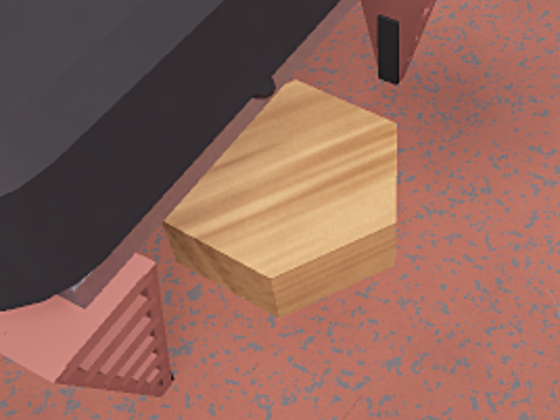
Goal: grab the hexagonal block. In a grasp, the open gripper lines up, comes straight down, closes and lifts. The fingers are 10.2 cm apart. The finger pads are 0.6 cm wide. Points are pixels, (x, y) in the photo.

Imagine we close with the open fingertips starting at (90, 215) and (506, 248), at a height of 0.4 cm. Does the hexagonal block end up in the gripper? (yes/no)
yes
